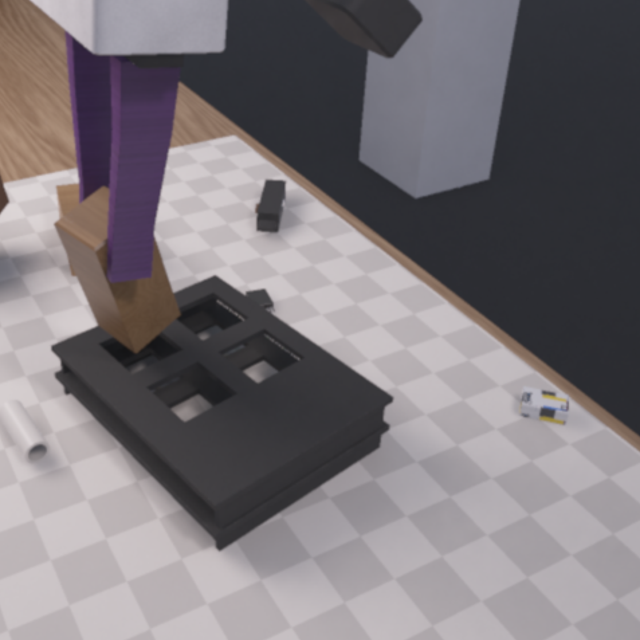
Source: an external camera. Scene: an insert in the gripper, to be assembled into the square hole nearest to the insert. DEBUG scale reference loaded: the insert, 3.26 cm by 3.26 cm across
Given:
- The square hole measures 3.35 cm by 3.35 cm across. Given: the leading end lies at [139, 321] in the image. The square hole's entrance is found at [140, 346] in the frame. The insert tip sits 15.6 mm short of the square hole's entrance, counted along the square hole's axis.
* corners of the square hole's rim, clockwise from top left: [98, 343], [148, 321], [183, 349], [131, 374]
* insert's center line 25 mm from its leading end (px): [127, 290]
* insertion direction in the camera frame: [0.00, 0.85, 0.52]
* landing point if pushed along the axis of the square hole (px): [140, 344]
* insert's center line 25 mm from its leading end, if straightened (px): [136, 282]

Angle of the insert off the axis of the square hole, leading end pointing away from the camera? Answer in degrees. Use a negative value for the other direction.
13

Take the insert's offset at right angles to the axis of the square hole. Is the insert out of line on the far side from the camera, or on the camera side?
On the far side from the camera, 2.3 mm.

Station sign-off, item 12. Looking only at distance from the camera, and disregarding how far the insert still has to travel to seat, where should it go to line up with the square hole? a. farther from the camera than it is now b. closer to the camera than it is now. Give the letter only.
b

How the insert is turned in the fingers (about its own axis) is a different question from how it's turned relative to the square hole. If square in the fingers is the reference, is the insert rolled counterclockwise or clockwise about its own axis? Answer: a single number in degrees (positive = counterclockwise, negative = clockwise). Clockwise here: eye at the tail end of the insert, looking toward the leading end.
18

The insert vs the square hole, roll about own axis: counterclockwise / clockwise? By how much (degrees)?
6° counterclockwise

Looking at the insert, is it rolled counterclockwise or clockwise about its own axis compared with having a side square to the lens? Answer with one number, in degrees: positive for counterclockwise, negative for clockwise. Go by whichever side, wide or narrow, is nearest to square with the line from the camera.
26

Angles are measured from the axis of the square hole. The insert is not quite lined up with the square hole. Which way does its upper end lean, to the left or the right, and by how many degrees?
To the left, 11°

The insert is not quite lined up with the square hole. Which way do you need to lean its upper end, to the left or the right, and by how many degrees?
To the right, 11°
